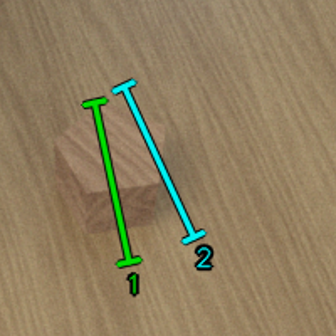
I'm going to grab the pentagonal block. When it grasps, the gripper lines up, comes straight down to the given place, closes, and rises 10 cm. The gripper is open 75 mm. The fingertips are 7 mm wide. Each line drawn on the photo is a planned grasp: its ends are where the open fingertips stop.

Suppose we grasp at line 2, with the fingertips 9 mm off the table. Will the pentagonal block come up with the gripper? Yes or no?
No
